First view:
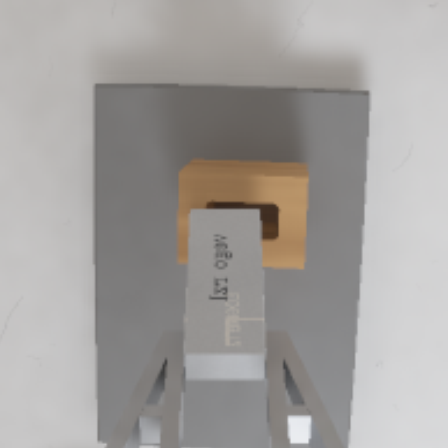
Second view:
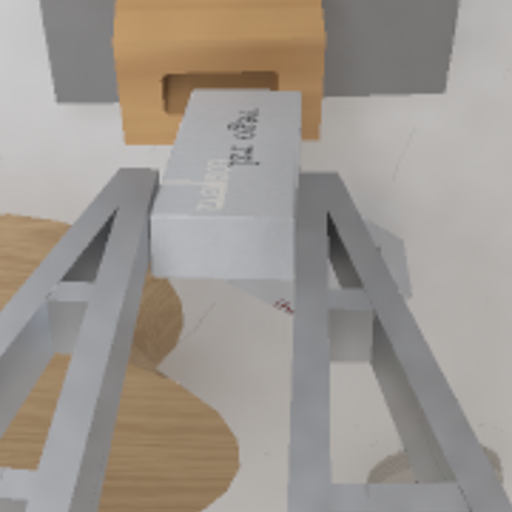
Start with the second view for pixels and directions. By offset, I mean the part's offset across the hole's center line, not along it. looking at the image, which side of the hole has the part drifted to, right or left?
right

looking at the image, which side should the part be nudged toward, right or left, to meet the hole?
left

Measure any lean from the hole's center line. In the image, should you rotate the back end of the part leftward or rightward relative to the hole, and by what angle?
Rightward, 5°

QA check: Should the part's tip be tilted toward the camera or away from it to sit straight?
The tip should be tilted 28° toward the camera.
